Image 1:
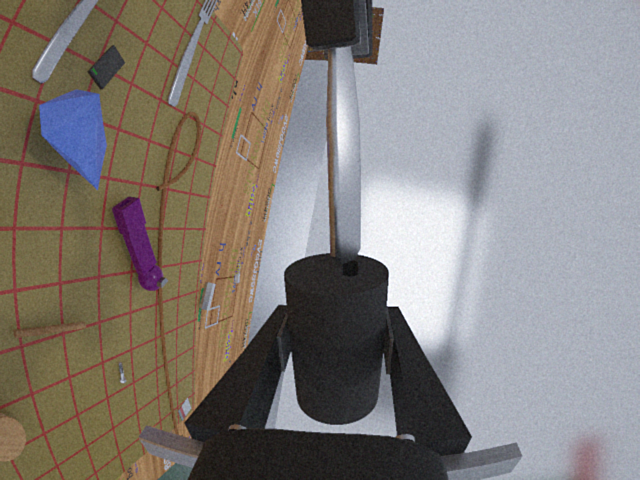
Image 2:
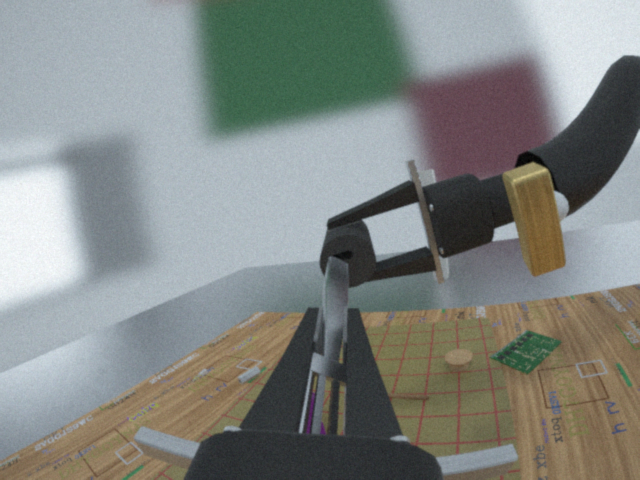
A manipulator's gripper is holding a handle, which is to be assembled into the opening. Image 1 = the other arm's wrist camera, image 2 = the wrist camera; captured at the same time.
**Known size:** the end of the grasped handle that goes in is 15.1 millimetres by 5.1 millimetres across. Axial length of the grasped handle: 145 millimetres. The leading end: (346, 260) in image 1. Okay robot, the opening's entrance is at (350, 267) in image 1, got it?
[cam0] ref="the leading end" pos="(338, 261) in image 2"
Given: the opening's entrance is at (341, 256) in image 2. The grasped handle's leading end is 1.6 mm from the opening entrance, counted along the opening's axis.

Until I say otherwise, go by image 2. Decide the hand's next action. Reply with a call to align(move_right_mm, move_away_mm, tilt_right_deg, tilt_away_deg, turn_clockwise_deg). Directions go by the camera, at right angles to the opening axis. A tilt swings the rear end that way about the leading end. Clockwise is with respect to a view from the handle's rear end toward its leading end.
align(2.4, -2.8, 0, 0, -45)
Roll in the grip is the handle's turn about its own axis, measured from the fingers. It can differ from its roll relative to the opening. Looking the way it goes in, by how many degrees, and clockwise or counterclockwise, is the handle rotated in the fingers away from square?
It's rotated 26° clockwise away from square.
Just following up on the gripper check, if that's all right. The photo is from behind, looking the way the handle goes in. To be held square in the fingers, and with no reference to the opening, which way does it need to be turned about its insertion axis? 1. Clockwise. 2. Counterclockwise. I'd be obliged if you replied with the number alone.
2
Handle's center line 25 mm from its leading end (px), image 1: (345, 198)
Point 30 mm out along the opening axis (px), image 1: (349, 190)
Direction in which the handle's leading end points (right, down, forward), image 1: [0.03, 0.95, 0.30]
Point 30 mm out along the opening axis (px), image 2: (341, 273)
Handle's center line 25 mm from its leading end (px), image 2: (337, 275)
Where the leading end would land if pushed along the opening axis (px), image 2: (338, 260)
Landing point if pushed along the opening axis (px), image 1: (346, 264)
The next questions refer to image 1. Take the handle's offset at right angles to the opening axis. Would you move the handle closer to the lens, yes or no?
Yes
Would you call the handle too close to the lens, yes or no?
No
